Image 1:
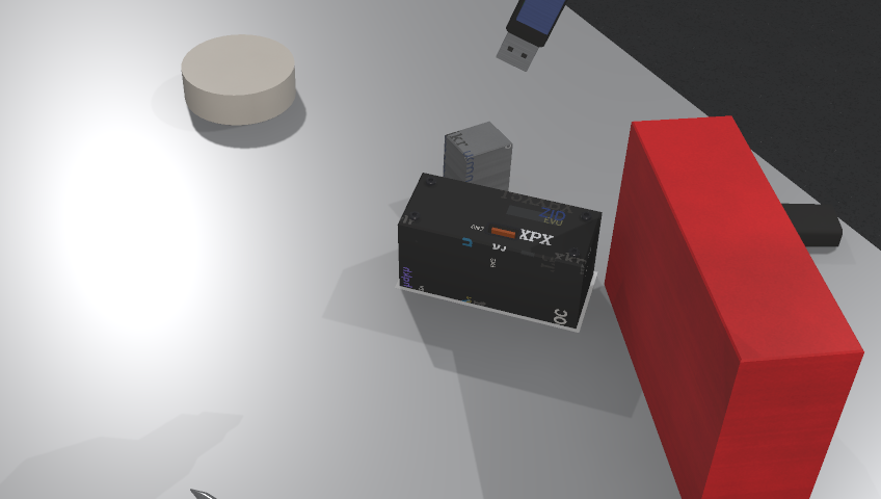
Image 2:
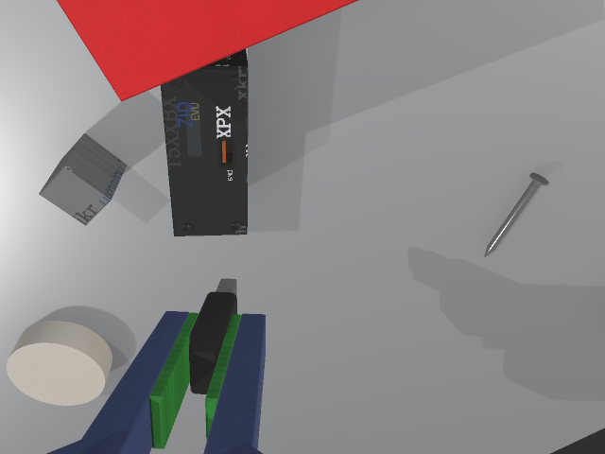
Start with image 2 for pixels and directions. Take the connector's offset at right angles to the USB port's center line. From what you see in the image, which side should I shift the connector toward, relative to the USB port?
The right

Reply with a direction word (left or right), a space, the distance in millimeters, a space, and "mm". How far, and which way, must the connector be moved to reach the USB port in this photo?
right 0.8 mm

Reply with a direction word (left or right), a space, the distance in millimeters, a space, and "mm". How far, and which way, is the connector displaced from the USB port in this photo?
left 0.8 mm

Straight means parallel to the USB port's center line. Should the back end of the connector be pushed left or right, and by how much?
Right, 9°

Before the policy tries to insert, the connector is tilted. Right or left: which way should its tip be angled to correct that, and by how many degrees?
Left, 9 degrees

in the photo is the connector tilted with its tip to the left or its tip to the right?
right

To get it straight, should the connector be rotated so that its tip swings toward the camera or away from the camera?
Toward the camera

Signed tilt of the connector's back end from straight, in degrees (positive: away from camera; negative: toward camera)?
-19°
